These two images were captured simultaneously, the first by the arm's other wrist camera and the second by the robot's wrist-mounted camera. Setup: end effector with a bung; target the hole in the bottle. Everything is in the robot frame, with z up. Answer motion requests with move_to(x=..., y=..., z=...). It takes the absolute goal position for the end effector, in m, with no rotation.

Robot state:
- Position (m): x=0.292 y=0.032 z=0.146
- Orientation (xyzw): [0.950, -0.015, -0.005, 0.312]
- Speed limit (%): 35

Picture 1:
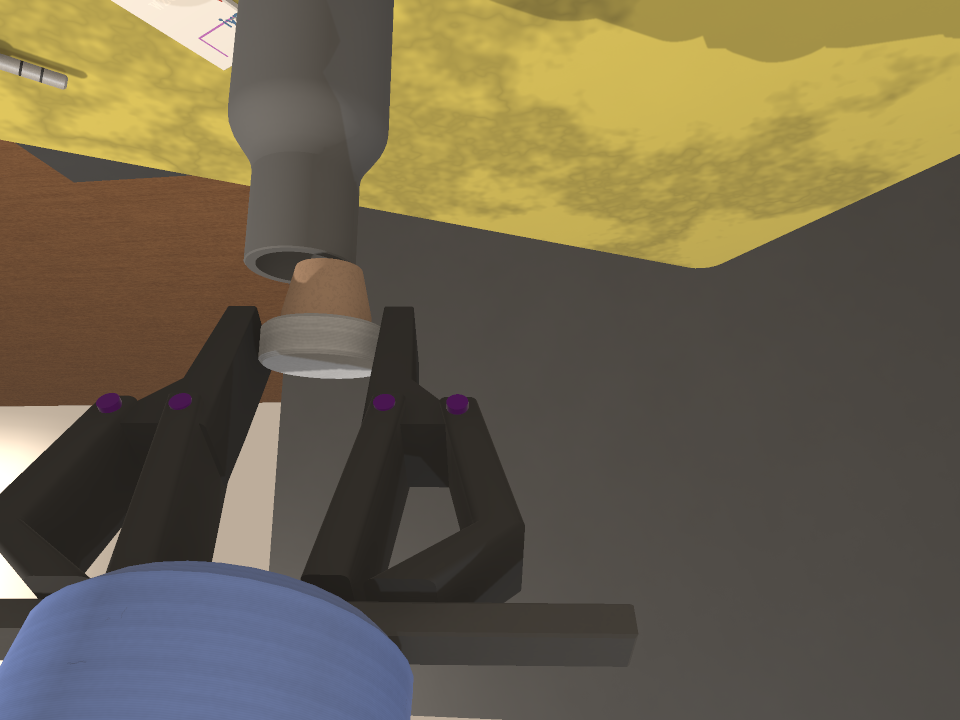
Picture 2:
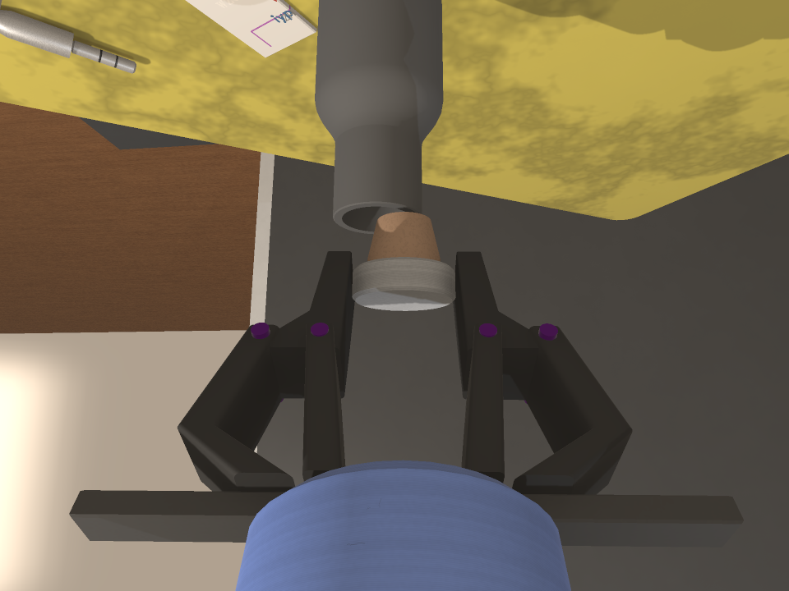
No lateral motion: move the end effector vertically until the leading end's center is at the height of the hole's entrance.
move_to(x=0.292, y=0.032, z=0.144)
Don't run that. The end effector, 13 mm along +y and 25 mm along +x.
move_to(x=0.317, y=0.045, z=0.146)
